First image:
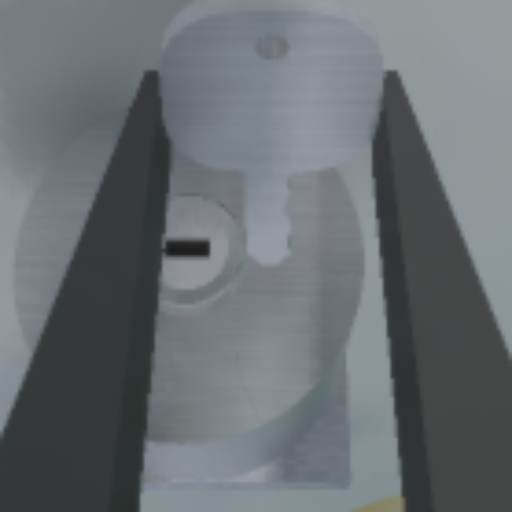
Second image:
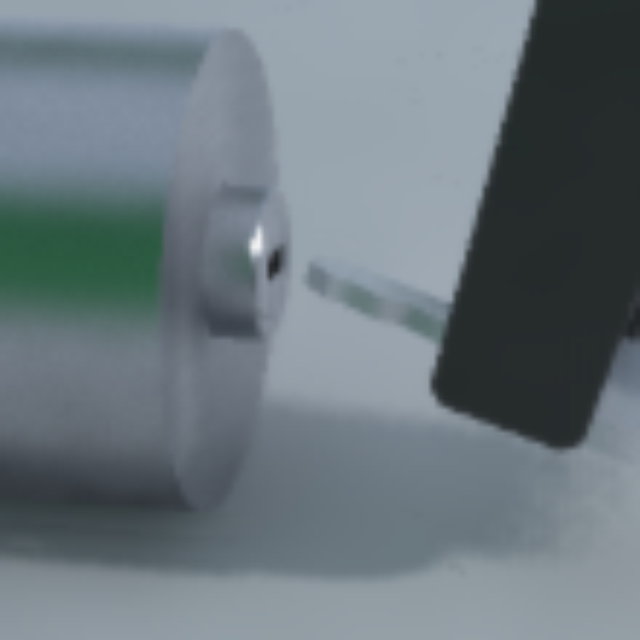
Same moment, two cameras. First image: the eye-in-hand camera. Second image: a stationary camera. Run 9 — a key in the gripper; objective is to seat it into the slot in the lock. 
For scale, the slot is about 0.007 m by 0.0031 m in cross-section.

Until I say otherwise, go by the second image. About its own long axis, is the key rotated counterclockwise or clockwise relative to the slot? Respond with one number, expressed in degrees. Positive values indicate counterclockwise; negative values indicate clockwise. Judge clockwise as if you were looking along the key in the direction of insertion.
0

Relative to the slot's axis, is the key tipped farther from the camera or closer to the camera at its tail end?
Farther

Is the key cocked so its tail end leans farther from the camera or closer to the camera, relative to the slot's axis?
Farther

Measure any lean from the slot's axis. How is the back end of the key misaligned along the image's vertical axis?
Tilted down

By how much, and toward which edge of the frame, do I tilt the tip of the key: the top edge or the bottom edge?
19° toward the bottom edge

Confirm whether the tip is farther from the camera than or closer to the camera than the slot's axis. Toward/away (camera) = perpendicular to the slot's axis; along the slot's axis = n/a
Closer
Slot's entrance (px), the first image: (187, 248)
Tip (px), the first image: (269, 257)
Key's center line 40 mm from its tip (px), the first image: (271, 55)
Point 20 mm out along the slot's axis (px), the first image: (177, 203)
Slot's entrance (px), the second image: (273, 264)
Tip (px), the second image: (309, 269)
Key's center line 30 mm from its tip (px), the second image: (555, 371)
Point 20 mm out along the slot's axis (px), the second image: (442, 275)
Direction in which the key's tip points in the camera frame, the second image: [-0.90, -0.37, 0.21]
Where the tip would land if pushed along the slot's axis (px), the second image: (246, 265)
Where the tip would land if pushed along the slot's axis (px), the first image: (269, 272)

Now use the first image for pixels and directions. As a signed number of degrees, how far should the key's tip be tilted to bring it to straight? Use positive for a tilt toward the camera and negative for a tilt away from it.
-19°

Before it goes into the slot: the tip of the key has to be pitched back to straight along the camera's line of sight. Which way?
Away from the lens

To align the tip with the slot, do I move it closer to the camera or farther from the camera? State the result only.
Farther

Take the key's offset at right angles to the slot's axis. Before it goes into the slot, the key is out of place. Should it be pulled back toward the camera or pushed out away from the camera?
Pushed out

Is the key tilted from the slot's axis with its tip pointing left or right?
Left

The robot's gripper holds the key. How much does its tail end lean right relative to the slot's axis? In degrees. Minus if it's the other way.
3
